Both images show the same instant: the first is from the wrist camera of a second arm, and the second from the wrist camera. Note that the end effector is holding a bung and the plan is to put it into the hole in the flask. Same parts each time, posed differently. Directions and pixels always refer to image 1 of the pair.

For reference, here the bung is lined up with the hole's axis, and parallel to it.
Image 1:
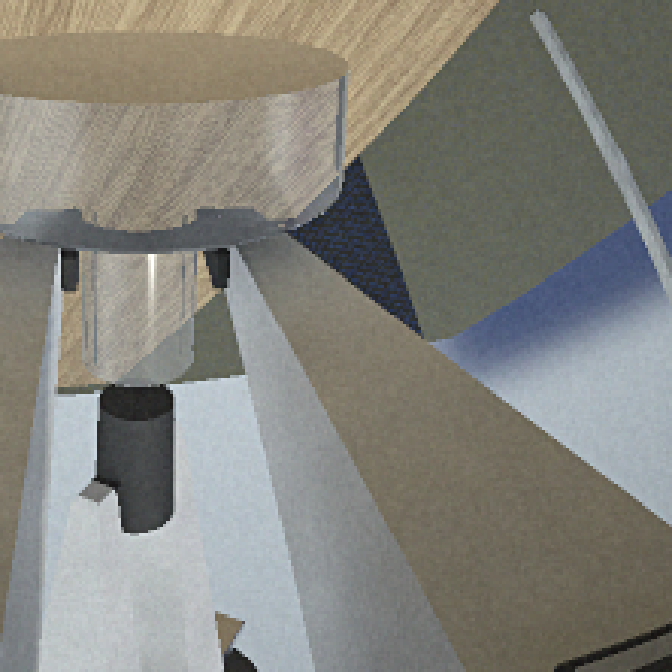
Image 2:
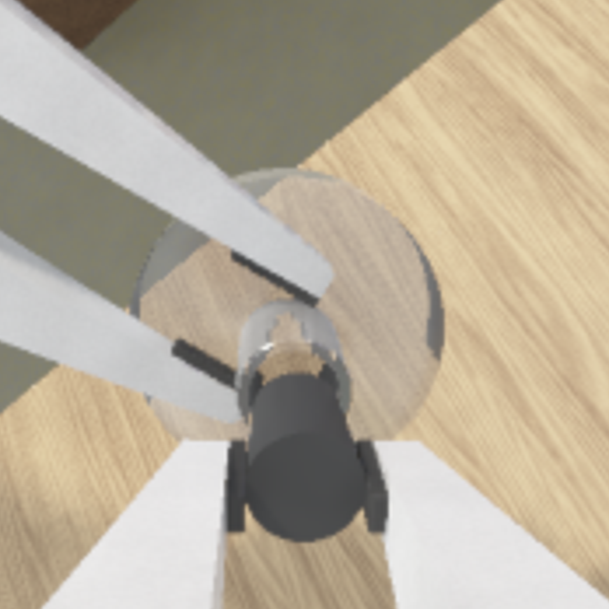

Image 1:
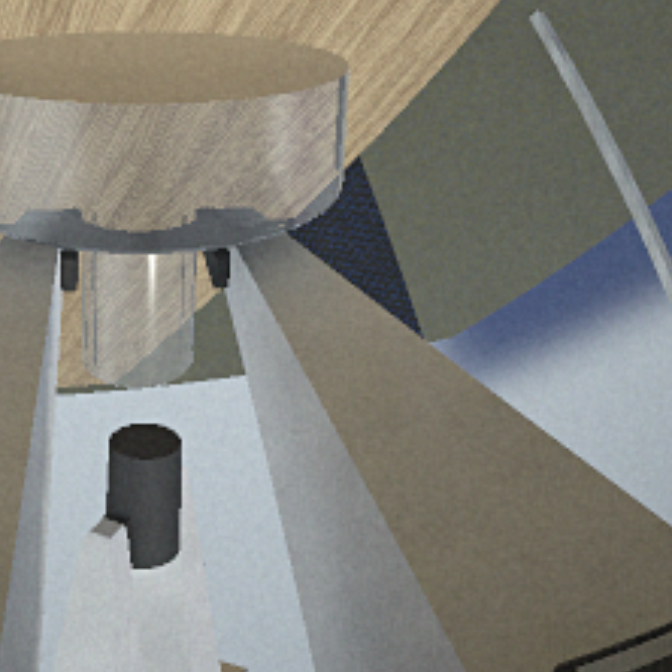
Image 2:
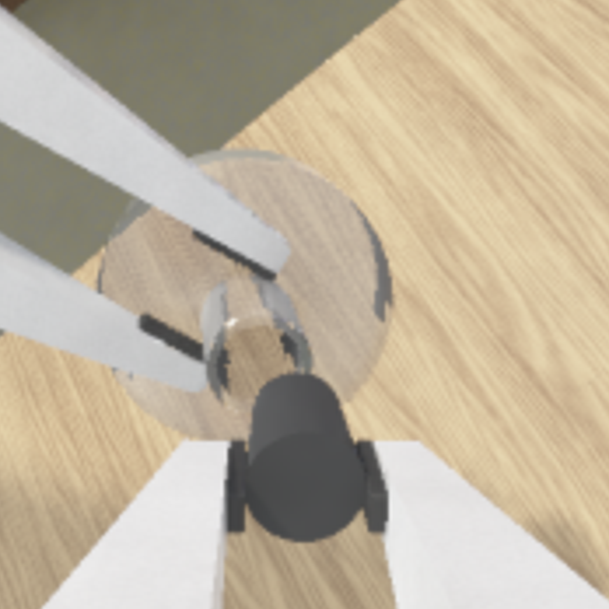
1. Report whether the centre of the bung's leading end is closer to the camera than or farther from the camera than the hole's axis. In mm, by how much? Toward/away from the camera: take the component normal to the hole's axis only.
farther, 3.9 mm
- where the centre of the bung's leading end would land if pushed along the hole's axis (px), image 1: (147, 349)
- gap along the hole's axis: 22.6 mm

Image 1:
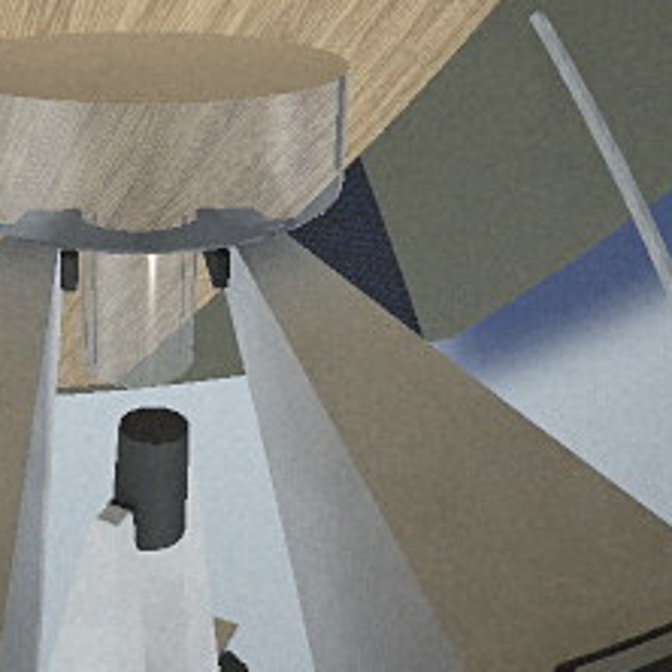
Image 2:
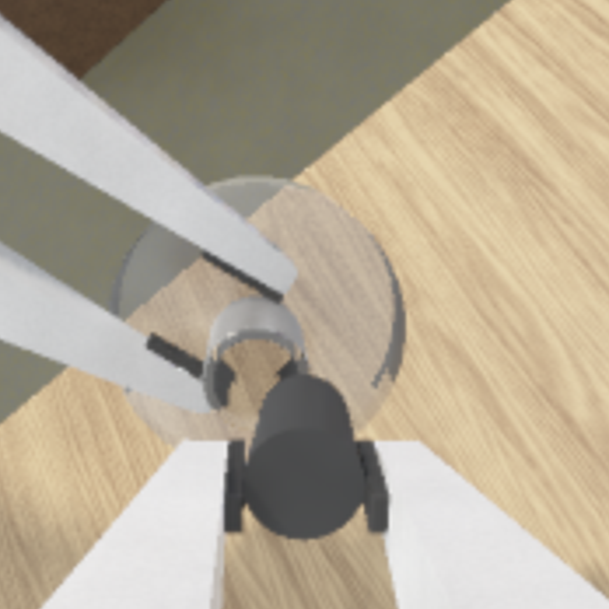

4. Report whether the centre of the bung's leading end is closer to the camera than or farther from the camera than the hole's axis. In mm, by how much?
farther, 7.0 mm
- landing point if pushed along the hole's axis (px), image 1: (156, 341)
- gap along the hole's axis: 20.7 mm

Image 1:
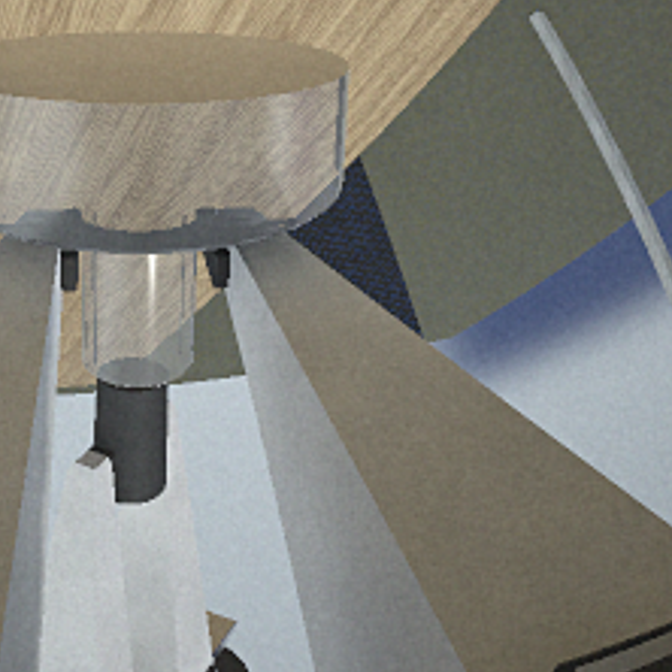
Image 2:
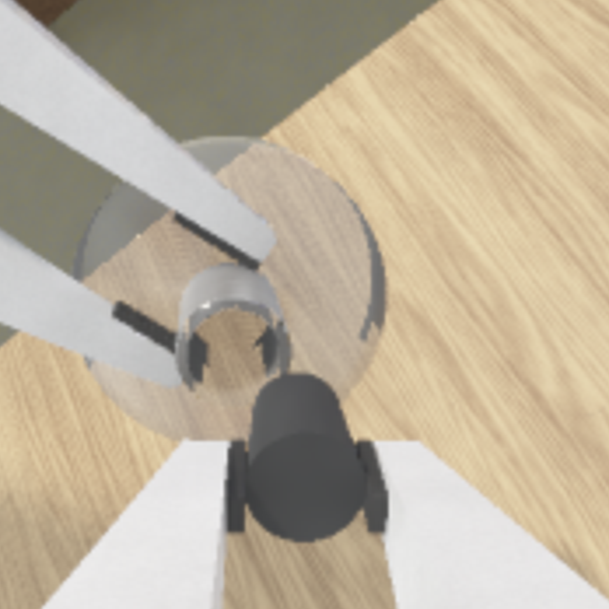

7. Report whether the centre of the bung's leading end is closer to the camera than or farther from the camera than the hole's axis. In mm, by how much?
farther, 12.2 mm
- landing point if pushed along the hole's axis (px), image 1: (133, 328)
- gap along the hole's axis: 11.1 mm

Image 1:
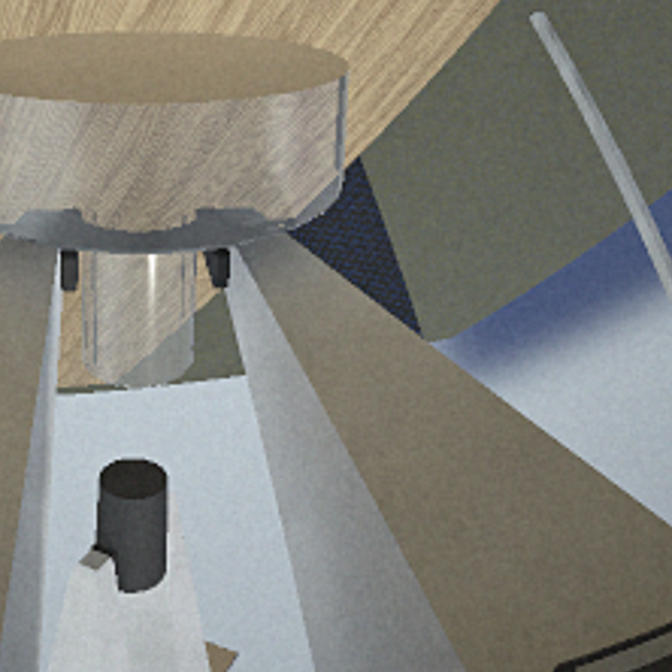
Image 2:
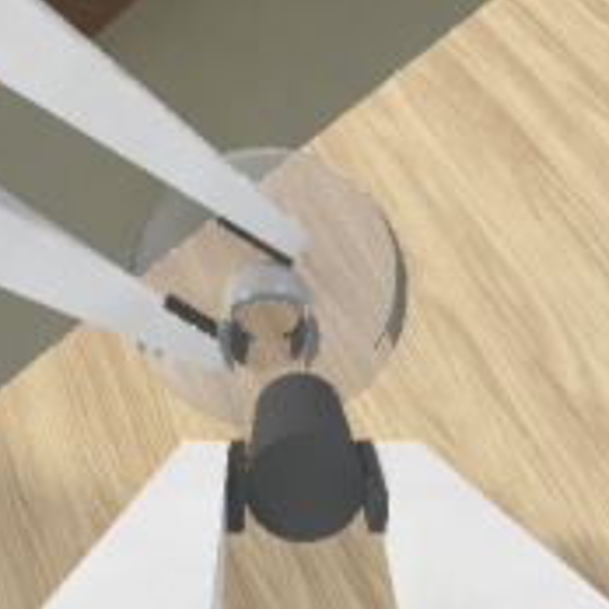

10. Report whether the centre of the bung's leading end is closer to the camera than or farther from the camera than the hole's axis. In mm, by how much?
farther, 5.4 mm
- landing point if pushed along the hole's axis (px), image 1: (135, 345)
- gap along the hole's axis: 34.4 mm
